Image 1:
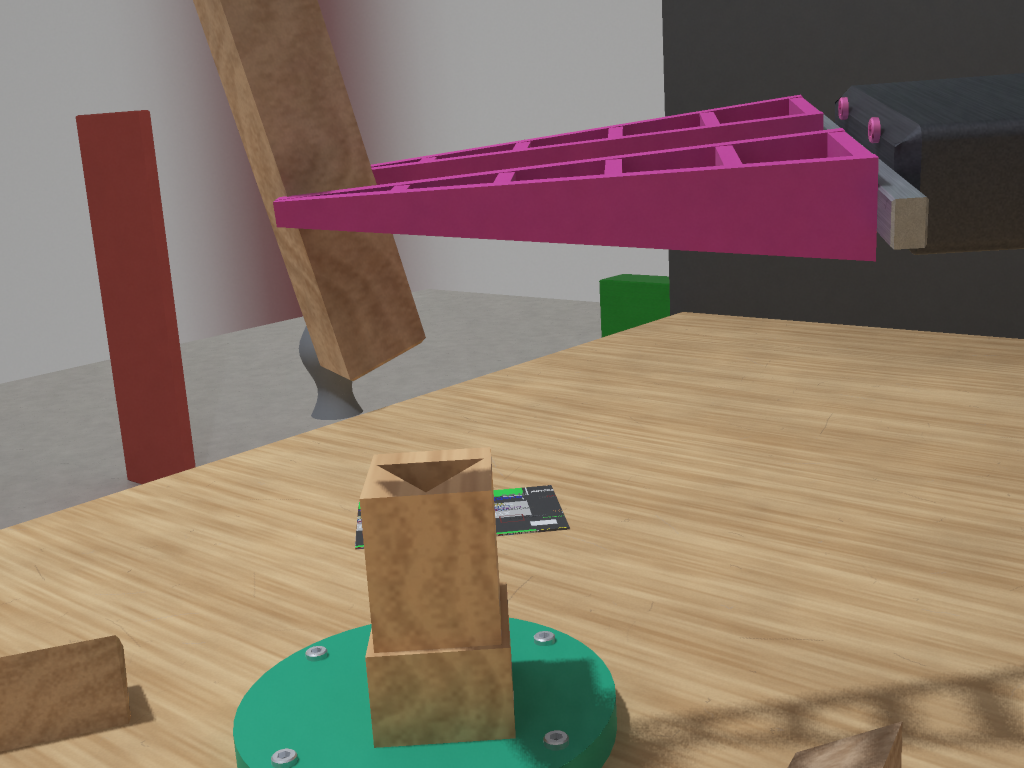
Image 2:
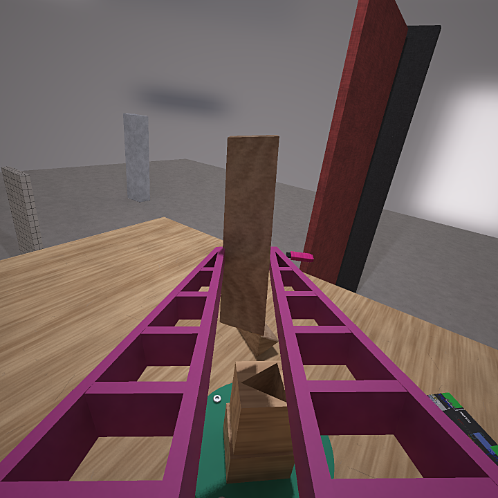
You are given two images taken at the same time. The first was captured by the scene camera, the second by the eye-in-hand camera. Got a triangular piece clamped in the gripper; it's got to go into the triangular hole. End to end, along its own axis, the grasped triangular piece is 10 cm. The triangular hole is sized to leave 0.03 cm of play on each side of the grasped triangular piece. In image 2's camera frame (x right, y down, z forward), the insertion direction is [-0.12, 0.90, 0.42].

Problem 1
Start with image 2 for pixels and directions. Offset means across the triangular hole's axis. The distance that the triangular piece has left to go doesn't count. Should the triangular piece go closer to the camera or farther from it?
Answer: Closer
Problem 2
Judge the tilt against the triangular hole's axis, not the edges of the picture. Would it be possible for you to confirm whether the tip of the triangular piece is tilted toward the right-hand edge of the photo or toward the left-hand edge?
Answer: It is tilted toward the right-hand edge.
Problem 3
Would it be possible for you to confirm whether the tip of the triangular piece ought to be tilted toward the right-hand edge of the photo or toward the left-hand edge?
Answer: It ought to be tilted toward the left-hand edge.
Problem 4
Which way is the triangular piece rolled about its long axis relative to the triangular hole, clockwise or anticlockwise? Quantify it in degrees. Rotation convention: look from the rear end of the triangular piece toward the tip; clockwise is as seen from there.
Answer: 7° clockwise
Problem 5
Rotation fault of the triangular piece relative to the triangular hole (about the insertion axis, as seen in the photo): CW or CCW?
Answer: CW
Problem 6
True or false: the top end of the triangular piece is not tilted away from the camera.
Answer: False
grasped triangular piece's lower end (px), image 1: (366, 363)
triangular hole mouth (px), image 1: (429, 471)
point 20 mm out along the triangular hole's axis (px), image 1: (423, 396)
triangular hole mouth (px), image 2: (268, 381)
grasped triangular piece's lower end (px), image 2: (247, 324)
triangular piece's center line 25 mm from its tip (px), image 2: (250, 282)
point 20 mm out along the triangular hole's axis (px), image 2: (274, 356)
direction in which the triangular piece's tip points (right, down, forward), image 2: [-0.06, 0.98, 0.21]
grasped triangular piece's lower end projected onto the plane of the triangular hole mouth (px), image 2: (241, 366)
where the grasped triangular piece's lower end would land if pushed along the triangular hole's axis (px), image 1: (378, 493)
